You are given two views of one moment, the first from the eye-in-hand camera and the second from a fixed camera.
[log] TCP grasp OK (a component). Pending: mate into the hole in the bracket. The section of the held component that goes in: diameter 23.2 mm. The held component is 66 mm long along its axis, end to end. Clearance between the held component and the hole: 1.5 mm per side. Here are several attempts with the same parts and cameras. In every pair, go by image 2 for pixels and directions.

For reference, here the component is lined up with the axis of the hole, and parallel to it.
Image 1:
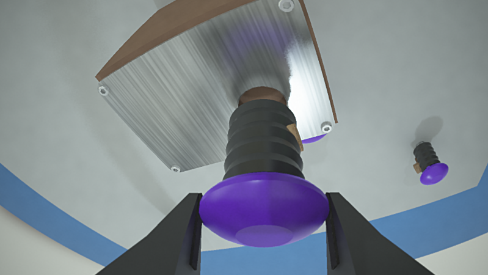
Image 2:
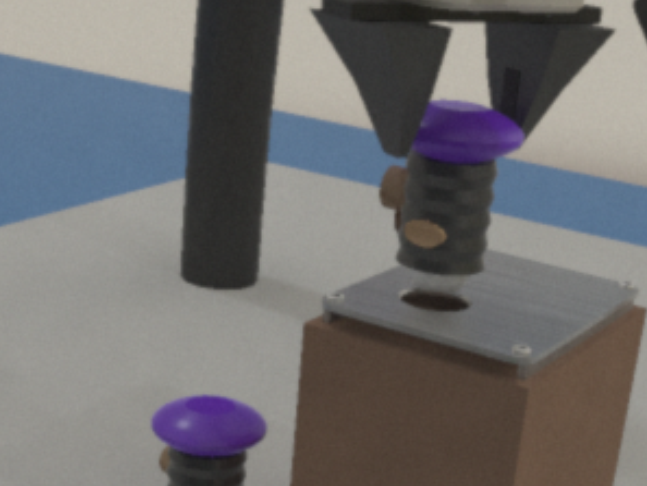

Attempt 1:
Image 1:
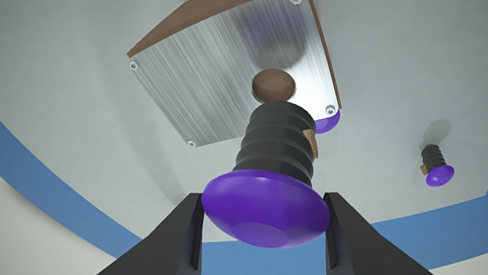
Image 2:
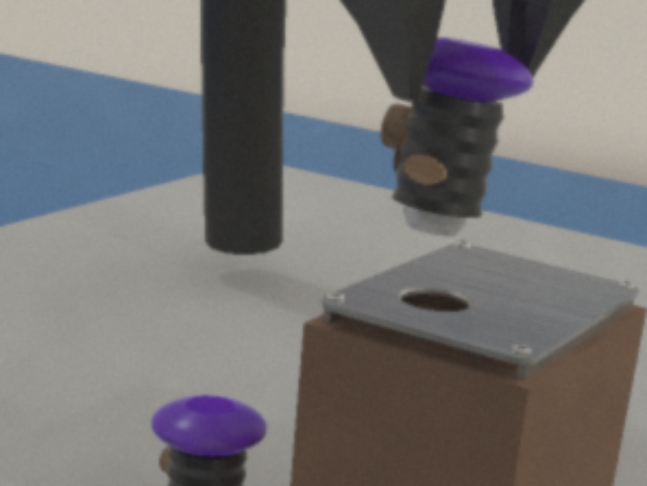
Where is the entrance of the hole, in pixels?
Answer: [435, 299]
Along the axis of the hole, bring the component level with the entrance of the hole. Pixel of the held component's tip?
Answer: [423, 302]

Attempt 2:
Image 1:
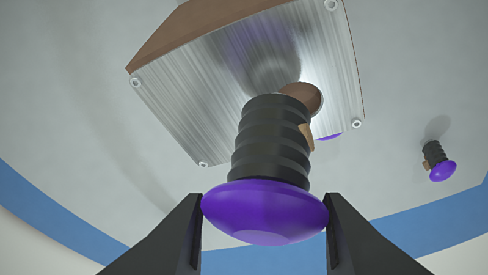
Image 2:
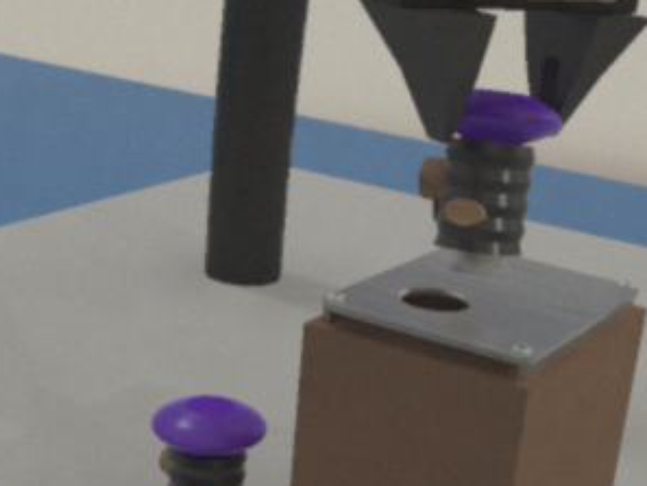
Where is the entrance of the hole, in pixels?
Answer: [435, 299]
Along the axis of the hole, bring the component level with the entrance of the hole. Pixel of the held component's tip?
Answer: [470, 300]

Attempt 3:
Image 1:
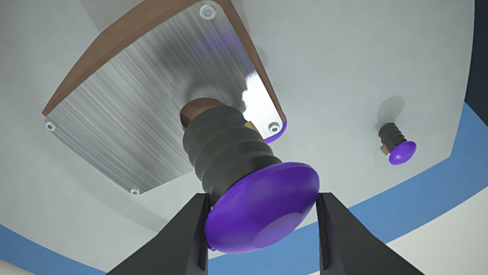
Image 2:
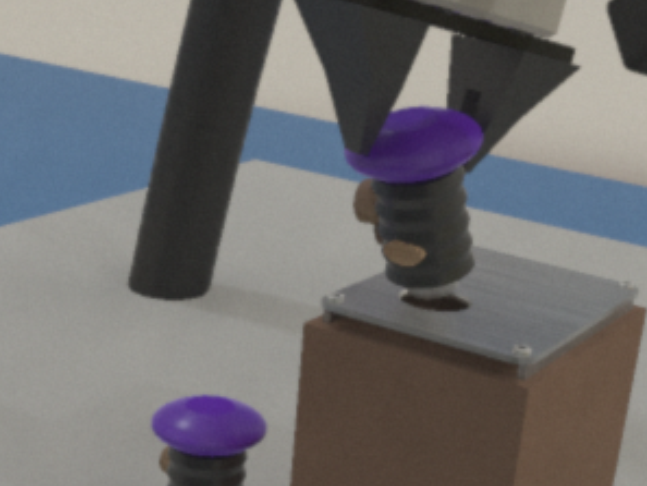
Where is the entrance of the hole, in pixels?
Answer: [435, 299]
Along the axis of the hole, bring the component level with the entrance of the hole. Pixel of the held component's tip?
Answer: [431, 300]

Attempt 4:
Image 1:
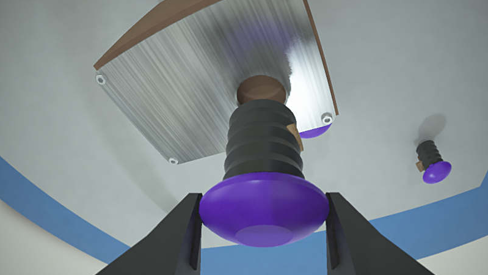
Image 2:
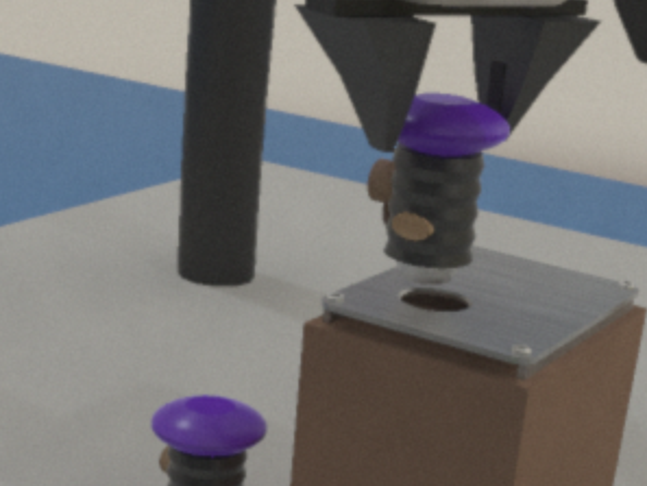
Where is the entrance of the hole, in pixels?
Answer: [435, 299]
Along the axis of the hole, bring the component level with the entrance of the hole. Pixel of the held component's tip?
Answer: [423, 294]
